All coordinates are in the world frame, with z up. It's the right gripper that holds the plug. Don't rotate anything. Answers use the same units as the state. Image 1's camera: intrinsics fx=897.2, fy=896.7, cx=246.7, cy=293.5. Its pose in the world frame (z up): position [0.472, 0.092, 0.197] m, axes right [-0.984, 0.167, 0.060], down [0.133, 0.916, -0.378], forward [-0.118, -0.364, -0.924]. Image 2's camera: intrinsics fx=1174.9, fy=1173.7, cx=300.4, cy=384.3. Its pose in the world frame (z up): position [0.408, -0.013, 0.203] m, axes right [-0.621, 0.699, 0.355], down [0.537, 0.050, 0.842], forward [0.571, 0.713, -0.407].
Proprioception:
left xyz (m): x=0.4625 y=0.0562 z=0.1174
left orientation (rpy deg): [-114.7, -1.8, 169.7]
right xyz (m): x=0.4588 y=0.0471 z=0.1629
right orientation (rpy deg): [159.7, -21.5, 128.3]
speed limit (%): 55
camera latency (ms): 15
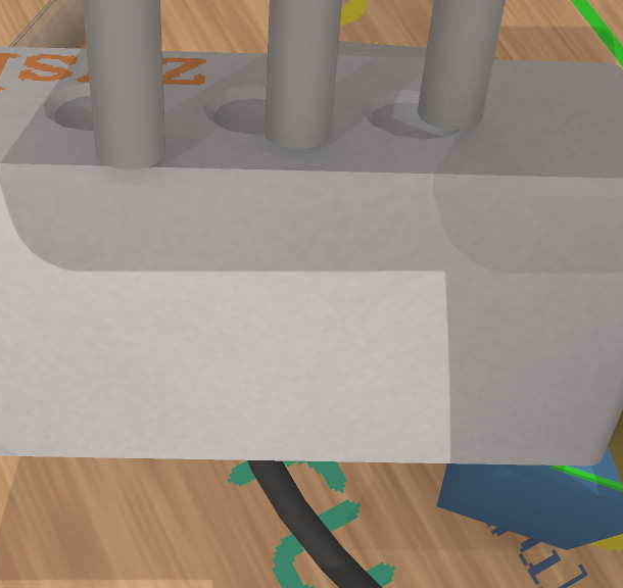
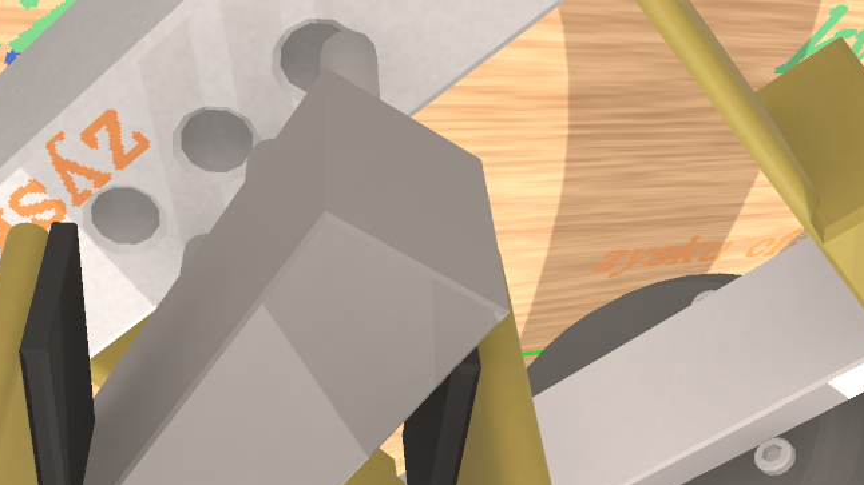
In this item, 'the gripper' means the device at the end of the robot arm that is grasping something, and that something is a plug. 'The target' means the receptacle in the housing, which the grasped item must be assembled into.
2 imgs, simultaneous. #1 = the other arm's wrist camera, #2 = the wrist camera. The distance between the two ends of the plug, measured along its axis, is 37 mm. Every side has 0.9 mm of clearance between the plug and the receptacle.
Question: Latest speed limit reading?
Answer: 55%
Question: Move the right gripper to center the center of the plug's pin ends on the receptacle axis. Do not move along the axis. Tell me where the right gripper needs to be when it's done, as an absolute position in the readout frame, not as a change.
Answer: x=0.4608 y=0.0428 z=0.1607
